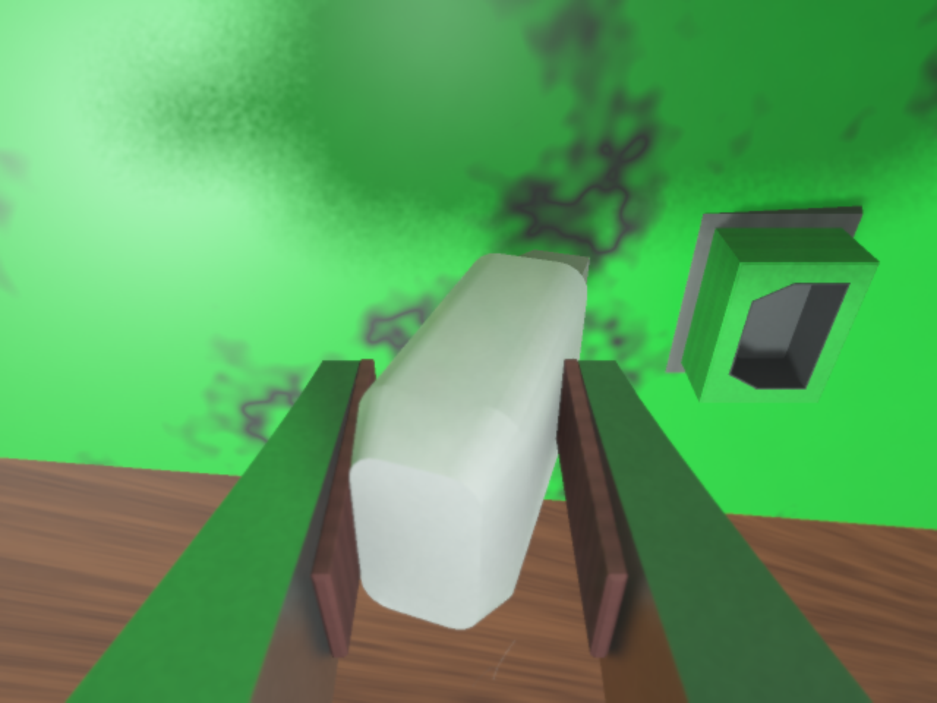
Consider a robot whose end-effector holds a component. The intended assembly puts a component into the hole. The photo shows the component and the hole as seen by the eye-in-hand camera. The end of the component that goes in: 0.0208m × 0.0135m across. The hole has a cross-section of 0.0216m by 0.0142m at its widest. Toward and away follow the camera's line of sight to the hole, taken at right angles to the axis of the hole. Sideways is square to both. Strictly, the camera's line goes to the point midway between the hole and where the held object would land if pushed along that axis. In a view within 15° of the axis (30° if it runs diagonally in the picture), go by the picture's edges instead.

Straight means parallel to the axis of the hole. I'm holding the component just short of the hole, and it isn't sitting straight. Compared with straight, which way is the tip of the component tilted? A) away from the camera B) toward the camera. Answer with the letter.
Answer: A

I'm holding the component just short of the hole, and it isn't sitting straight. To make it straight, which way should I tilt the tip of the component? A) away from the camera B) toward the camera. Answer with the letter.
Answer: B

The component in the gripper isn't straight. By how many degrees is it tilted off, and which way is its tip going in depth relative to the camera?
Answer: 14.0°, tip away from the camera

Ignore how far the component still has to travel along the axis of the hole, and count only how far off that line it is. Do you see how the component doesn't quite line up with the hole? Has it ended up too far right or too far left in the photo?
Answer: It's ended up too far left.

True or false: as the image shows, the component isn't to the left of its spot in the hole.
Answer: False

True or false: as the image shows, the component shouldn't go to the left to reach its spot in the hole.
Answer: True

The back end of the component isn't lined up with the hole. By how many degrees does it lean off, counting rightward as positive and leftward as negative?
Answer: -13.6°

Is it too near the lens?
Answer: Yes

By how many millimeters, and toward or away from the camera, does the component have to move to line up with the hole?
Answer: 29.5 mm away from the camera.

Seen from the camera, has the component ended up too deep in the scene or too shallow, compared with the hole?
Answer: Too shallow
